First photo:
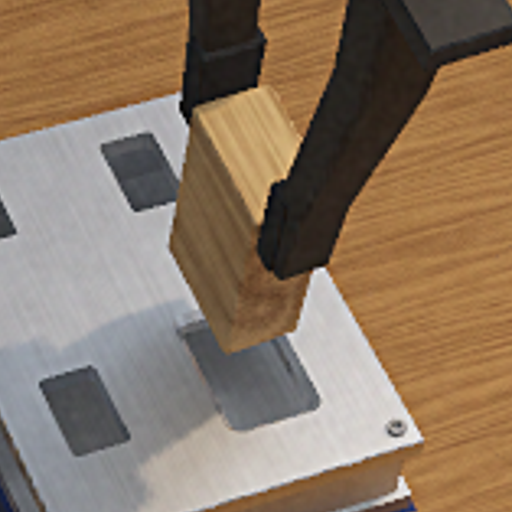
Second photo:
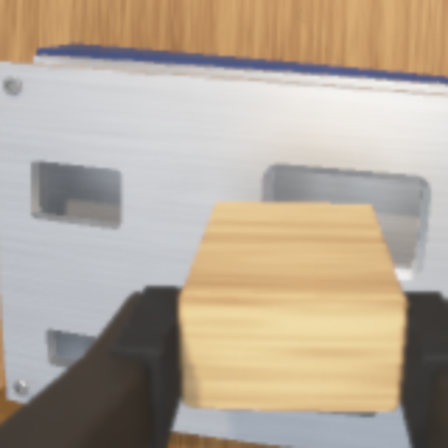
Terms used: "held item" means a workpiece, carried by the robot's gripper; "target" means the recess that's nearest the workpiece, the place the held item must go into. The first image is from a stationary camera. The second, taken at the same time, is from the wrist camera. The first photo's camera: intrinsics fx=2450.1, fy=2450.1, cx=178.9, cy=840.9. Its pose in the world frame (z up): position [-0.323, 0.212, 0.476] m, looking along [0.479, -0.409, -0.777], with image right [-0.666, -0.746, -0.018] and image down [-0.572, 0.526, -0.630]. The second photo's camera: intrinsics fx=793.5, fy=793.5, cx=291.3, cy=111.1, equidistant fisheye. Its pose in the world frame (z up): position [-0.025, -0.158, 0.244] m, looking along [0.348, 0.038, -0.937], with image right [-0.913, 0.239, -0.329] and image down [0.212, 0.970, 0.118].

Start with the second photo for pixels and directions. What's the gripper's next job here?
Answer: Tilt the workpiece's tail end 7° left, pivoting on its tip. Twist it 2° clockwise, as seen from its tail end. Move the workpiece 9 mm right and 4 mm to the near side. Then slide it straight in.
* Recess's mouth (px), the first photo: (246, 362)
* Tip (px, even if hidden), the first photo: (231, 288)
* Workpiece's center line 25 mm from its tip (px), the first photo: (245, 228)
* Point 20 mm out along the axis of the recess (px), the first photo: (253, 310)
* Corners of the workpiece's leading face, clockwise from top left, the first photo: (168, 246), (238, 223), (295, 330), (225, 354)
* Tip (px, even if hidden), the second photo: (293, 247)
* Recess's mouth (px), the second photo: (343, 223)
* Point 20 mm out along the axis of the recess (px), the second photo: (337, 248)
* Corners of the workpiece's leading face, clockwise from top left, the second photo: (216, 202), (371, 206), (367, 289), (216, 286)
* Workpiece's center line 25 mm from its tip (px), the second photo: (292, 288)
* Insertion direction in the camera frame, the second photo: [0.13, -0.14, 0.98]
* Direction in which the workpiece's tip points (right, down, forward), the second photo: [0.00, -0.15, 0.99]
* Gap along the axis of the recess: 18 mm
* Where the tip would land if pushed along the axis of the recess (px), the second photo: (302, 224)
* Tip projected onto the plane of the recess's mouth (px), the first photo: (226, 335)
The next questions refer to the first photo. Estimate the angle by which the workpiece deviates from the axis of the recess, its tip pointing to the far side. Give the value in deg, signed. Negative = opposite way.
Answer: 6
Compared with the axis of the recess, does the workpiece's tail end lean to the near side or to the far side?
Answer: Near side
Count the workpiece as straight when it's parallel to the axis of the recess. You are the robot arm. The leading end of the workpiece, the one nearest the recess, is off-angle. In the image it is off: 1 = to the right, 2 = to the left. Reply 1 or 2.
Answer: 2
